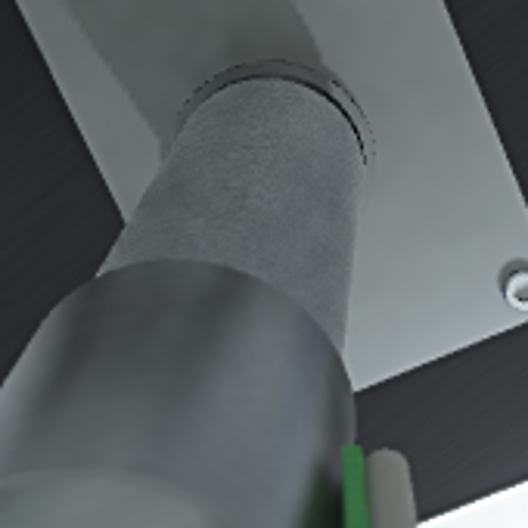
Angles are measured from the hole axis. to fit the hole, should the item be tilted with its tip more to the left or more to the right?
left
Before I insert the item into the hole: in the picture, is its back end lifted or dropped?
Dropped
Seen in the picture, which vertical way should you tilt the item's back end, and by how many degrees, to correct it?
Up, 7°
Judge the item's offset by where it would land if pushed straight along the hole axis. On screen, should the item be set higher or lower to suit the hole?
lower
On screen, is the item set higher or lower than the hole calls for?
higher
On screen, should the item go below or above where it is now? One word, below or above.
below
